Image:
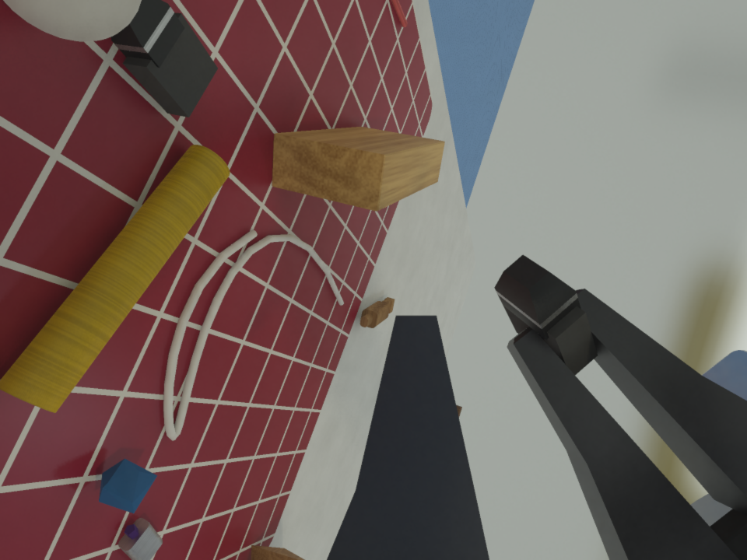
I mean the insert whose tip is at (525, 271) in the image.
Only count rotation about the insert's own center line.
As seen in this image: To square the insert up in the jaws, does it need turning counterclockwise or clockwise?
clockwise

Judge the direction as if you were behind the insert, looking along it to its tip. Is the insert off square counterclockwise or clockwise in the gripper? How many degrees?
3° clockwise

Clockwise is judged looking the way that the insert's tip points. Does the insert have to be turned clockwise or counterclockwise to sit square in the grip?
counterclockwise
